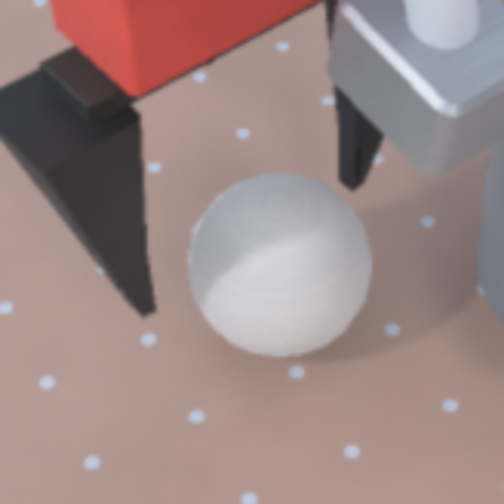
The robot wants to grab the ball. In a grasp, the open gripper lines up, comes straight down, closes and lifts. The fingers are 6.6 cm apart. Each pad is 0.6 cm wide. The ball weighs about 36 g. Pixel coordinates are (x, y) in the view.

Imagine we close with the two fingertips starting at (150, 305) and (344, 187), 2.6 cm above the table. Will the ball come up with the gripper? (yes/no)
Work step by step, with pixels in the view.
Way in: clear.
The fingers overlap it by 2.1 cm from their tips.
Width at the pads: 4.5 cm
Once gripped, the pads press on it about 20° from head-on.
Weight: about 36 g
Center of mass: (280, 265), 1.0 cm horizontally from the middle of where it's gripped
The pads can hold that.
Answer: yes
